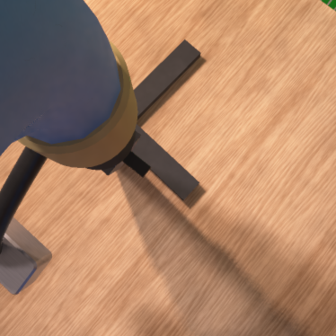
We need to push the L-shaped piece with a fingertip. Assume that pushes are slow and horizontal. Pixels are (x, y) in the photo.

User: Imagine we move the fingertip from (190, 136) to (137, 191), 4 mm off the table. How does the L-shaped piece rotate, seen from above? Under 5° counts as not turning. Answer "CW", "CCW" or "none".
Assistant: CW
